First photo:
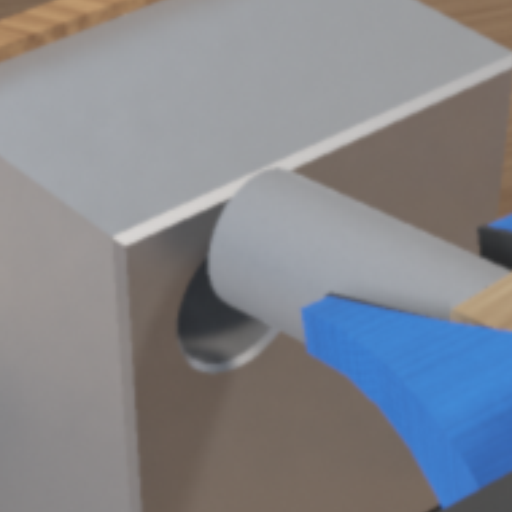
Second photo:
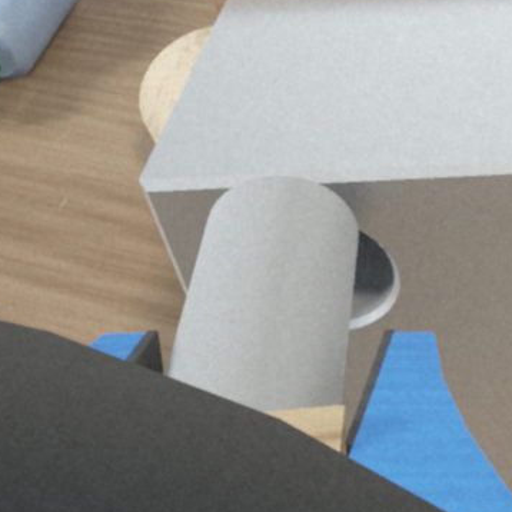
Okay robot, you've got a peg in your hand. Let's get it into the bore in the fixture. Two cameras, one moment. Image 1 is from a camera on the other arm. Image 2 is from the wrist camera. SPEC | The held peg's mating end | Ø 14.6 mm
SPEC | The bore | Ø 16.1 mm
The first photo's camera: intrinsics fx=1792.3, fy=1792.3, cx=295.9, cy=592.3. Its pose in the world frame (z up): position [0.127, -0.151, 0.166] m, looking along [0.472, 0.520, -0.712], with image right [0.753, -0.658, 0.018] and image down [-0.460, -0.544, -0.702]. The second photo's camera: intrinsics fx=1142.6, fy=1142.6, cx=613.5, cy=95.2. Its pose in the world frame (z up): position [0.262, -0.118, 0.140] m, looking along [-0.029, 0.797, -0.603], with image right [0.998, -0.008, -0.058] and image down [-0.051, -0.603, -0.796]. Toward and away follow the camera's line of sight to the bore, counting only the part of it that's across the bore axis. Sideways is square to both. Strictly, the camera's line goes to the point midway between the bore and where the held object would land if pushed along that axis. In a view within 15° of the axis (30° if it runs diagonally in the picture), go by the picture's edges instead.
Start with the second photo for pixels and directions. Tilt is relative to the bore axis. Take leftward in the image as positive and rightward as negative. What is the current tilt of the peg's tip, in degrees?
5°
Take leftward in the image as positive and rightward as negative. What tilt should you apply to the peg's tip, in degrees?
-5°
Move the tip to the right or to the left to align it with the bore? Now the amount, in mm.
4.5 mm right
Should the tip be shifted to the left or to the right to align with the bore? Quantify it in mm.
4.5 mm right
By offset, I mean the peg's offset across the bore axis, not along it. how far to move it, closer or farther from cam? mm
farther, 8.8 mm
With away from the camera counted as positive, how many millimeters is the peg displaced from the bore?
-8.8 mm
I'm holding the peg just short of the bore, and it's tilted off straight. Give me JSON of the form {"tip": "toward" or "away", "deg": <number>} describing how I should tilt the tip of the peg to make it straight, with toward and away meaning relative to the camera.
{"tip": "toward", "deg": 5}
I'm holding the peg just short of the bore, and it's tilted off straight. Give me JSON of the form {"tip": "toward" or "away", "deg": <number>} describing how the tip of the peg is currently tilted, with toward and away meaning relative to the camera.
{"tip": "away", "deg": 5}
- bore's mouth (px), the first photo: [241, 299]
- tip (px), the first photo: [259, 237]
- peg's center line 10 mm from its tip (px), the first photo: [334, 274]
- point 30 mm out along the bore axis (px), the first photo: [439, 441]
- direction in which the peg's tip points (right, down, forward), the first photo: [-0.74, -0.45, 0.50]
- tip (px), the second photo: [283, 233]
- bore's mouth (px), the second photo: [317, 276]
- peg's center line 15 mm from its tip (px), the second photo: [262, 344]
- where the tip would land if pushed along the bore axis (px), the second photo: [291, 208]
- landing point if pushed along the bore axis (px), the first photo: [236, 222]
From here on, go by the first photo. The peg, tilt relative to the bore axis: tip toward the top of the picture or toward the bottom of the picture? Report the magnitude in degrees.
7° down
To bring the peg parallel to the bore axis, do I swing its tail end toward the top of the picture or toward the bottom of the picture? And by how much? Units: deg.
7° down
